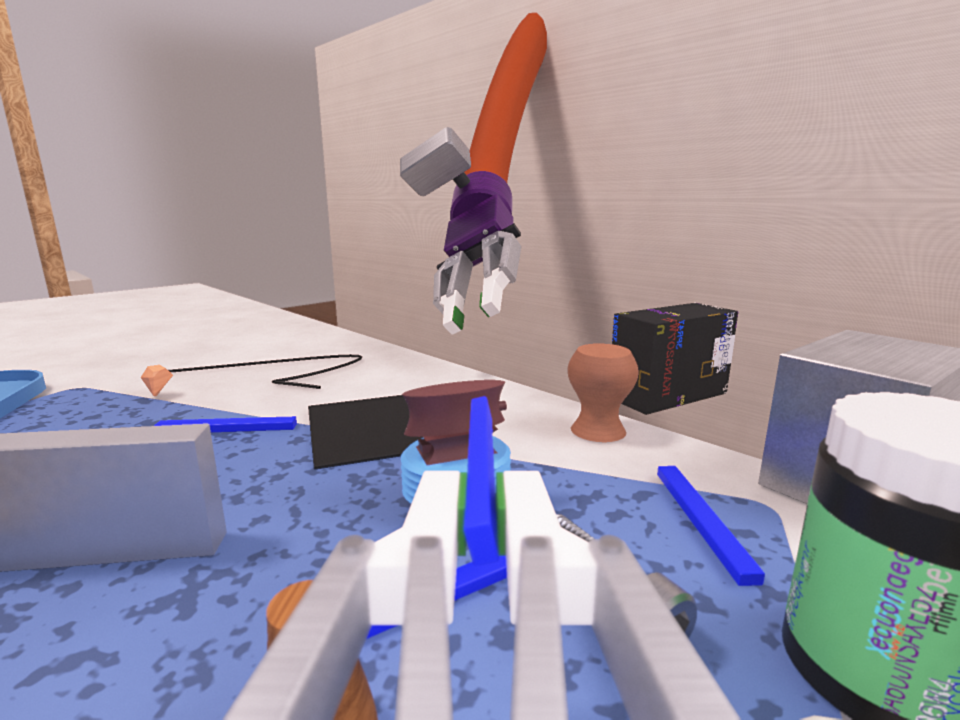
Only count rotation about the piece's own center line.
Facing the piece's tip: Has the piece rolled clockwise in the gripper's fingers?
Yes
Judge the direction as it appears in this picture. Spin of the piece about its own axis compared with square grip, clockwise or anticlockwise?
Anticlockwise
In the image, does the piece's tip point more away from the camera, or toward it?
Away
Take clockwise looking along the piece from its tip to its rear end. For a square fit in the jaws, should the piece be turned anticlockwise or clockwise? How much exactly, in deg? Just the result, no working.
Anticlockwise, 13 deg
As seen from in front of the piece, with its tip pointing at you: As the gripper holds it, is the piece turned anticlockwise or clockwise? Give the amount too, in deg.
Clockwise, 13 deg
